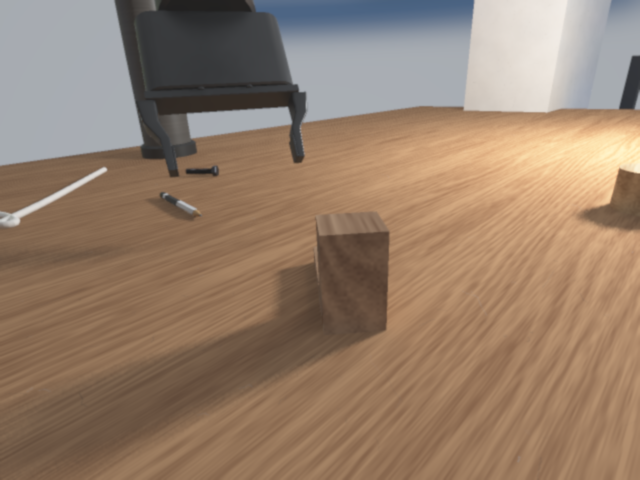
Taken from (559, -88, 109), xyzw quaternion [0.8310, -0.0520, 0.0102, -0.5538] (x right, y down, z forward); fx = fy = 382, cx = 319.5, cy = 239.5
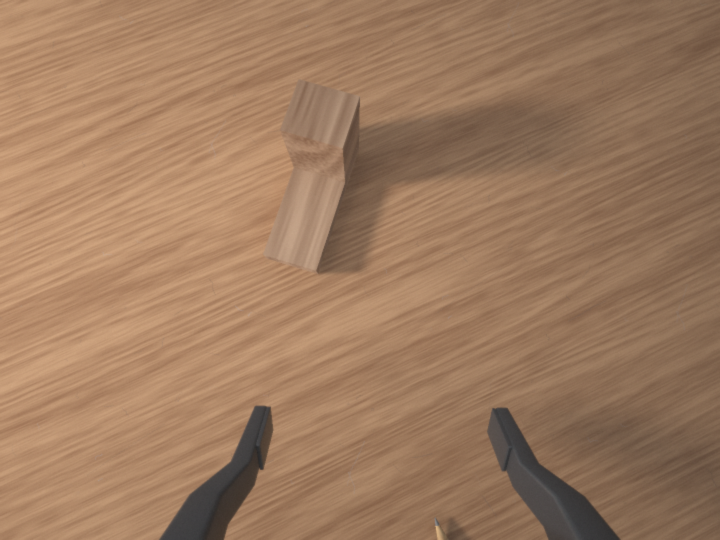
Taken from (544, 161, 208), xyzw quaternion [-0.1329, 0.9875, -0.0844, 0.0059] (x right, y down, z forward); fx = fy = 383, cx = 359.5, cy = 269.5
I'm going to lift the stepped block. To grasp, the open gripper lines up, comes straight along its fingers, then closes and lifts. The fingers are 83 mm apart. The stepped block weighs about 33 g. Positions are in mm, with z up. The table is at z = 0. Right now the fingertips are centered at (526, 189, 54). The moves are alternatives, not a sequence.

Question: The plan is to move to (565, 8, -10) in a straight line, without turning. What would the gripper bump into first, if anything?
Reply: The stepped block

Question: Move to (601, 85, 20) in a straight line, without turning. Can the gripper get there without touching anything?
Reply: Yes.

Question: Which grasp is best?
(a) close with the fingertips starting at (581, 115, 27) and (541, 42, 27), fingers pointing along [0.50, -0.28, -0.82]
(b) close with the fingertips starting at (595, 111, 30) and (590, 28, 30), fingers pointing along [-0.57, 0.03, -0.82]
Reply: (b)
